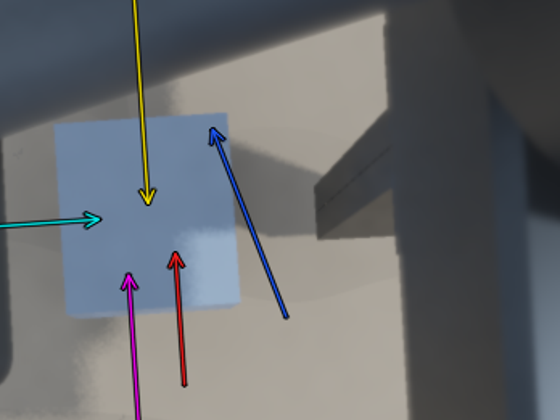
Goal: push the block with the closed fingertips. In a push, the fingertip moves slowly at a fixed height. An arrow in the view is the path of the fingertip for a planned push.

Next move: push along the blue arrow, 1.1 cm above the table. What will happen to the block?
It slides, and turns counterclockwise by about 10° (seen from above).
